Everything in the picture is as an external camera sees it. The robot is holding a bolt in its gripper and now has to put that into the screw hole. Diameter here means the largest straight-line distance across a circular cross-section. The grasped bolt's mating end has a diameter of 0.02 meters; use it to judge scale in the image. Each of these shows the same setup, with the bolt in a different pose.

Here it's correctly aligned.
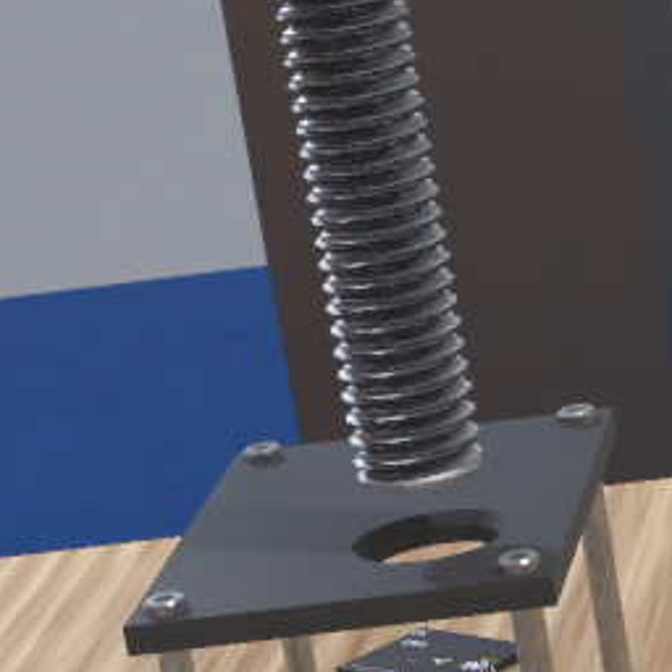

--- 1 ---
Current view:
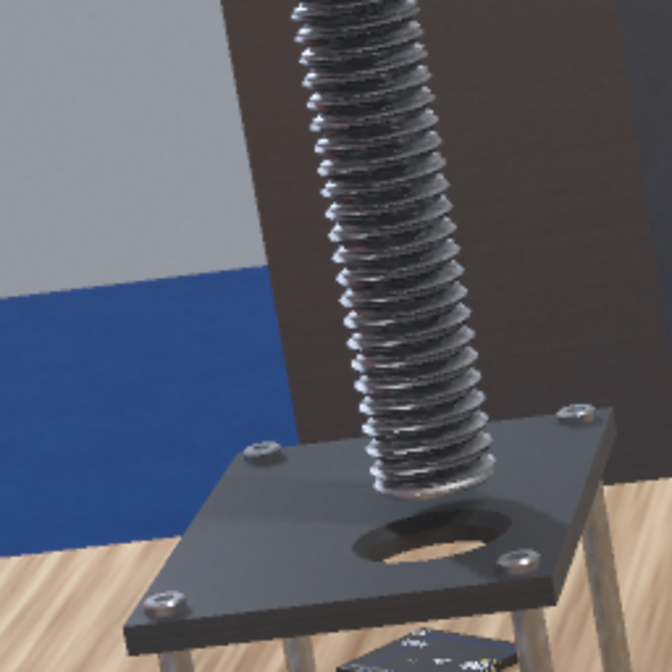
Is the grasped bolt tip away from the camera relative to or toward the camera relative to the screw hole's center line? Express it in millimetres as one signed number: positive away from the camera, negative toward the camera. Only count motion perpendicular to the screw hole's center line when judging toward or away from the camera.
+15.1

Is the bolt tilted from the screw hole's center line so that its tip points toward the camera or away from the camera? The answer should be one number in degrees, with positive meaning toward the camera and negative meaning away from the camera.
0

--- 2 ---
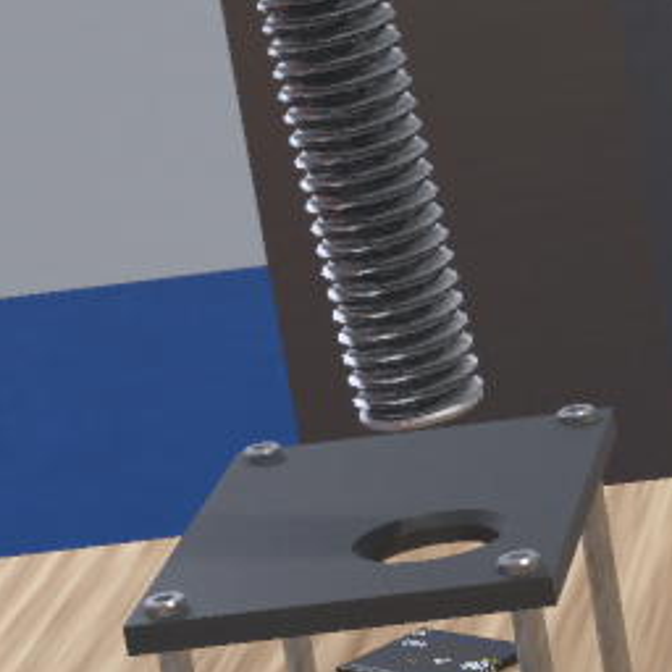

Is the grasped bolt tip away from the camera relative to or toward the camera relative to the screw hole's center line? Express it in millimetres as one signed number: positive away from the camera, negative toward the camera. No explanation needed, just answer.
-3.3

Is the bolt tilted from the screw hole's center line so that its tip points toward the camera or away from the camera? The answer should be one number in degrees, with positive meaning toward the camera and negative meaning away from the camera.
-3
